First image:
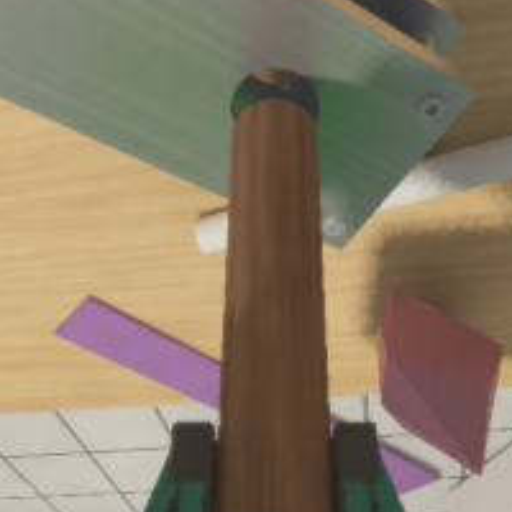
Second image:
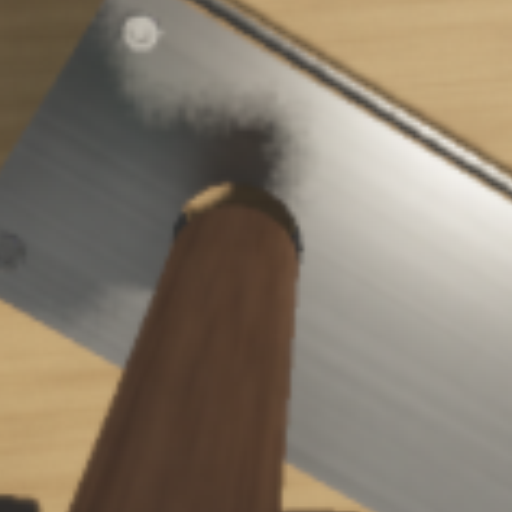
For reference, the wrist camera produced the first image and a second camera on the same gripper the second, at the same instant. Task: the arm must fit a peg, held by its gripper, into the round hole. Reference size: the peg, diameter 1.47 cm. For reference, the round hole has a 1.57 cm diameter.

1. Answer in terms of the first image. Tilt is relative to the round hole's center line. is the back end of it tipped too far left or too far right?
right
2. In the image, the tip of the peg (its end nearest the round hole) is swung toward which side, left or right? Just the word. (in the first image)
left
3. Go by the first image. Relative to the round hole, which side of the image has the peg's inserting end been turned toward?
Left
